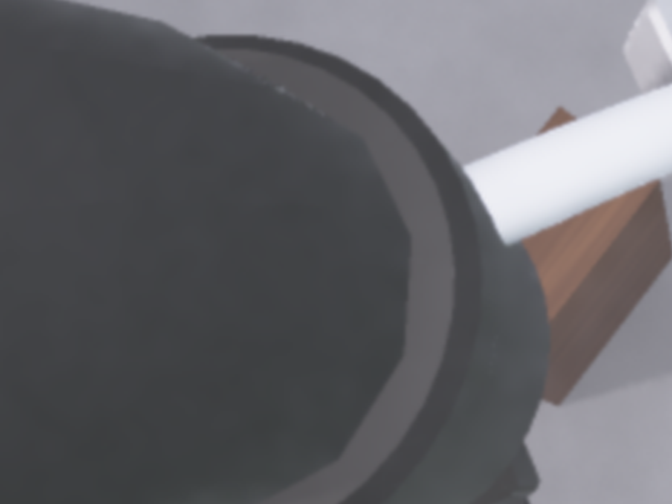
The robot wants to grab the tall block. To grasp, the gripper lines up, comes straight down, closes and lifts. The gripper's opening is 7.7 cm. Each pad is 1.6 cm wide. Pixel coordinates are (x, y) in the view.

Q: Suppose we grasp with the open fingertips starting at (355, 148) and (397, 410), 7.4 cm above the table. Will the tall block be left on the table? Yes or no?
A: Yes
